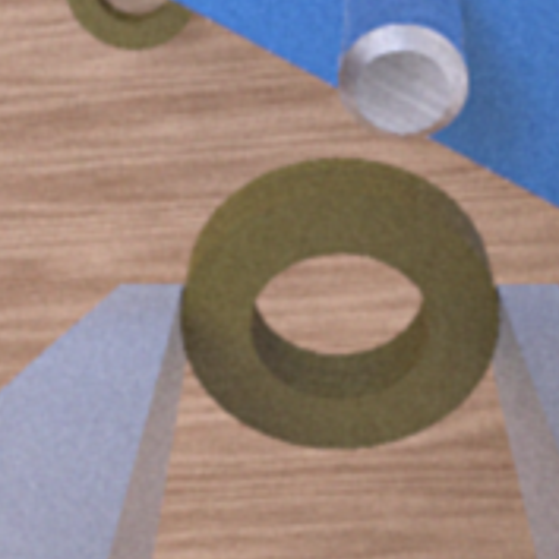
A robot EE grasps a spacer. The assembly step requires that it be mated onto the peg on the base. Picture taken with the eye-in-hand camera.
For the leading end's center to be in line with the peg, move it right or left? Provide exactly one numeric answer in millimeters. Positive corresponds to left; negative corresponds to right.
-5

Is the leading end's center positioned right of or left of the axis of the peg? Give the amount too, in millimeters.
5 mm left

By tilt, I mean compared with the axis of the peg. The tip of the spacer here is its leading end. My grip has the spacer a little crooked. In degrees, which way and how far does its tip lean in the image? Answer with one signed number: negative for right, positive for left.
4°

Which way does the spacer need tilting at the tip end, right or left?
Right

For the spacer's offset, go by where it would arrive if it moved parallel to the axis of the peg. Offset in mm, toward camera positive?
-4 mm
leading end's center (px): (338, 286)
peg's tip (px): (402, 92)
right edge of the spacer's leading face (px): (490, 288)
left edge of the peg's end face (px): (355, 90)
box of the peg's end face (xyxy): [355, 50, 449, 133]
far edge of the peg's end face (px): (400, 133)
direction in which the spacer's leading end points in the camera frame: [0.00, -0.43, 0.90]

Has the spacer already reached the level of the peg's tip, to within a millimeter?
no
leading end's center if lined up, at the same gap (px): (401, 251)
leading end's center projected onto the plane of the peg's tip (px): (351, 122)
